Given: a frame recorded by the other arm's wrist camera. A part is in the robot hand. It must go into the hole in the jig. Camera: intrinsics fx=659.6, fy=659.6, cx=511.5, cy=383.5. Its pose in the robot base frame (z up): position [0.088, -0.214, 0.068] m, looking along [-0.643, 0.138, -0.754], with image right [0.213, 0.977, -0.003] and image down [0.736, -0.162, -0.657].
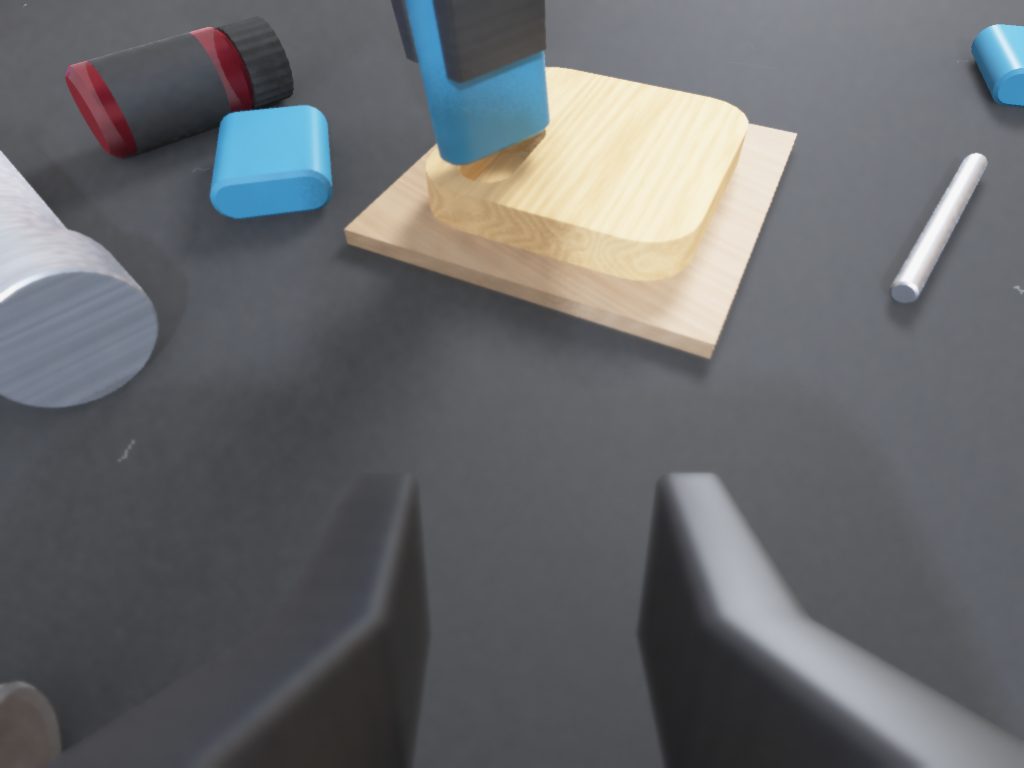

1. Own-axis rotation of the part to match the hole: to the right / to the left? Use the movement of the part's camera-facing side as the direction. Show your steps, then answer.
Across its bottom, its midline runs from (449, 162) to (541, 122)
Matched to the hole, that would run from (470, 169) to (520, 117)
So it's rolled about 29° to the left
Answer: Right
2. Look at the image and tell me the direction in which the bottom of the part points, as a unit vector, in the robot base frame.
[0.09, 0.11, -0.99]
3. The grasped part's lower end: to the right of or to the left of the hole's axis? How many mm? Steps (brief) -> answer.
Bottom at (496, 141), hole at (503, 149)
Gap along the axis ≈ 3.9 mm
Pushed straight in, it lands at (496, 157)
Its miss has a component of 7.1 px to the left
Scale that way ≈ 4.25 px/mm
Offset = 7.1 / 4.25 = 1.7 mm
Answer: Left, 1.7 mm
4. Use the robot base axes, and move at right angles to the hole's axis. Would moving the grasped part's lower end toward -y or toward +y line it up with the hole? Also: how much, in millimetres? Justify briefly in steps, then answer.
Move to the right ≈ 1.7 mm, along [0.19, 0.98, 0.00]
Move away from the viewer ≈ 3.9 mm, along [-0.98, 0.19, 0.00]
y: 1.7 × 0.98 + 3.9 × 0.19 = 2.4 mm
Answer: +y, 2.4 mm
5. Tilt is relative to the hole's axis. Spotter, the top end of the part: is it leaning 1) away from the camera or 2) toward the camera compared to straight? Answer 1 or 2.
1
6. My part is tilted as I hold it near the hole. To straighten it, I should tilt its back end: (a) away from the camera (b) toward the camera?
b
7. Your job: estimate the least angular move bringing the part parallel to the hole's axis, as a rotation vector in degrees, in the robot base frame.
[-7, 5, 0]
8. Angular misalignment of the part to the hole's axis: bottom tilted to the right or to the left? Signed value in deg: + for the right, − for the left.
7
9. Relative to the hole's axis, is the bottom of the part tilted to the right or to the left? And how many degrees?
Right, 7 degrees
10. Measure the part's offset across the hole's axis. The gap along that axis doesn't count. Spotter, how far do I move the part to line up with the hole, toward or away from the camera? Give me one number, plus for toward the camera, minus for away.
-3.9 mm
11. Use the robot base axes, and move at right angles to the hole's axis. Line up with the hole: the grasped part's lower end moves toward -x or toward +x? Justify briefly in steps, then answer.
Move to the right ≈ 1.7 mm, along [0.19, 0.98, 0.00]
Move away from the viewer ≈ 3.9 mm, along [-0.98, 0.19, 0.00]
x: 1.7 × 0.19 + 3.9 × -0.98 = -3.5 mm
Answer: -x
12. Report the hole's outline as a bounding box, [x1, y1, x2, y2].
[458, 119, 546, 182]
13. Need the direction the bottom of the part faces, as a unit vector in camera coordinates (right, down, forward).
[0.13, 0.69, 0.71]
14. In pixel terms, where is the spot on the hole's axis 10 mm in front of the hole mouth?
(503, 108)
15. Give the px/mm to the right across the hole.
4.2
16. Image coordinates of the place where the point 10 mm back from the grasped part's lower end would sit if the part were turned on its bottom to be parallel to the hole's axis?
(495, 99)
